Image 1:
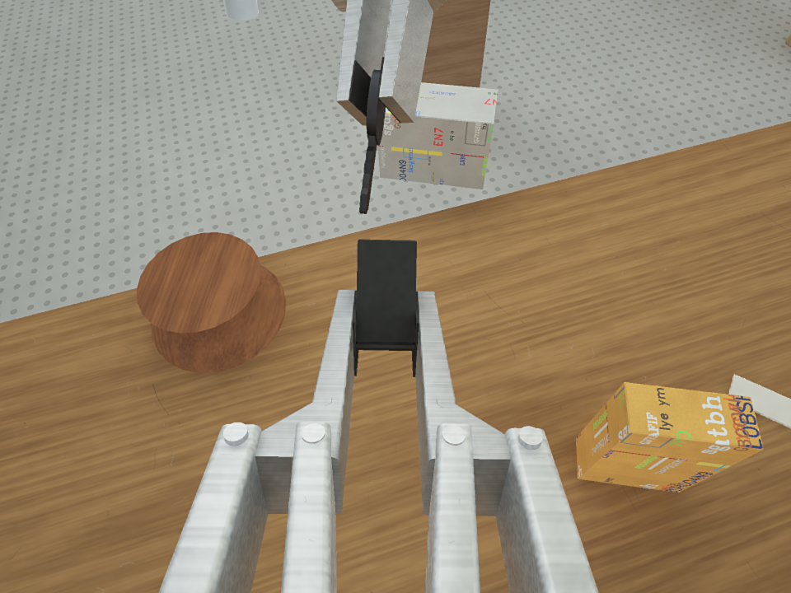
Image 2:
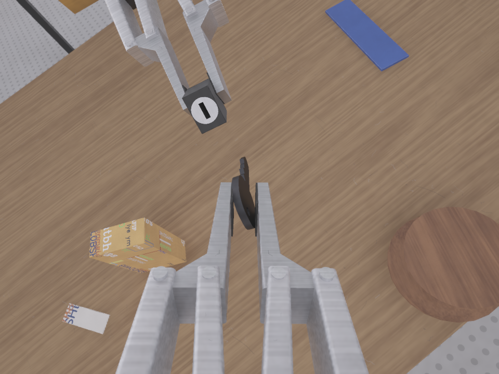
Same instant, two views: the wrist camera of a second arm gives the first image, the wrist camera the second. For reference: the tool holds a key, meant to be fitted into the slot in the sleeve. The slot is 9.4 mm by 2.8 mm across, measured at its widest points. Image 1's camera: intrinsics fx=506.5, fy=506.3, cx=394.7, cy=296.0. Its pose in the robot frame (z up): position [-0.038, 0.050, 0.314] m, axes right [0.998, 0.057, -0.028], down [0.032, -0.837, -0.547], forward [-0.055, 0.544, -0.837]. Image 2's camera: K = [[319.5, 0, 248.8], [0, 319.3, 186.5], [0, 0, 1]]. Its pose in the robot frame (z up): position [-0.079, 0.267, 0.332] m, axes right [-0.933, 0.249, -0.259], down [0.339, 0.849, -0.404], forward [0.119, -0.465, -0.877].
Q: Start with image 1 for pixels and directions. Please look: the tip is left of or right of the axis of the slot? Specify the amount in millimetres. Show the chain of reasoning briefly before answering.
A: Tip at (362, 212), slot at (387, 242)
Gap along the axis ≈ 11.9 mm
Pushed straight in, it lands at (362, 247)
Its miss has a component of 24.6 px left
Scale that way ≈ 3.14 px/mm
Offset = 24.6 / 3.14 = 7.8 mm
Final answer: left, 7.8 mm
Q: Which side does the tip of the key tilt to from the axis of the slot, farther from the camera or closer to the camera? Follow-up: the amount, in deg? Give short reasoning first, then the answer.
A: Tip at (362, 212)
30 mm back along its center line: (373, 130)
If it were straight, that would be at (364, 125)
The difference has a component of 3.3 px farther from the camera
At about 0.81 px/mm, that's 3.3 / 0.81 = 4.1 mm
Its rear end leans asin(4.1 / 30) = 8° that way, so its tip points closer to the camera
Final answer: closer, 8°
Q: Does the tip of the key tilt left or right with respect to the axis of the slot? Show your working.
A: Tip at (362, 212)
30 mm back along its center line: (373, 130)
If it were straight, that would be at (364, 125)
The difference has a component of 9.7 px right
At about 2.86 px/mm, that's 9.7 / 2.86 = 3.4 mm
Its rear end leans asin(3.4 / 30) = 7° that way, so its tip points left
Final answer: left
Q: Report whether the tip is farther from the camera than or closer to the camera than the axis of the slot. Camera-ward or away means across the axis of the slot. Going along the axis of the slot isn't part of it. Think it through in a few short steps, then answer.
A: Image 1: tip at (362, 212), slot at (387, 242)
Image 2: tip at (243, 159), slot at (204, 110)
Let g be the gap along the axis, d the offset away from image 1's camera, and s the offset to the right in image 1
s ≈ -7.8 mm
In image 1 it looks 10.0 mm out along the axis: 1.0 g - 0.06 d = 10.0
In image 2 it looks 27.7 mm across the axis (right is positive): 0.71 d - 0.71 s = 27.7
Solving: g = 11.9 mm, d = 31.2 mm
Final answer: farther
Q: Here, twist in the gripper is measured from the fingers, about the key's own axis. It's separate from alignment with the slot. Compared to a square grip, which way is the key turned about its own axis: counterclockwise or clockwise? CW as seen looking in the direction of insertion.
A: counterclockwise
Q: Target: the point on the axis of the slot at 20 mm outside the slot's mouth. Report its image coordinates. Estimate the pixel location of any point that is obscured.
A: (388, 172)
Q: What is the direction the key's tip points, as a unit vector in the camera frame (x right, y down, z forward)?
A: [-0.12, 0.99, -0.10]
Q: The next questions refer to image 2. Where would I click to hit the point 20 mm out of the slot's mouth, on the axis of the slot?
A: (202, 120)
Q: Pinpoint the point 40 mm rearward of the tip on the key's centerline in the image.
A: (244, 204)
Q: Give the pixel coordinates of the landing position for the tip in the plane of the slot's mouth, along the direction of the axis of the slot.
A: (243, 151)
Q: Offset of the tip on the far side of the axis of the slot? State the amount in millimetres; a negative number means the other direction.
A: +23.2
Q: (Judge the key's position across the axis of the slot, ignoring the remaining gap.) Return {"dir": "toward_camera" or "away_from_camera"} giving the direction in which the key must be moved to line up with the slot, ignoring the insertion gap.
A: {"dir": "toward_camera"}
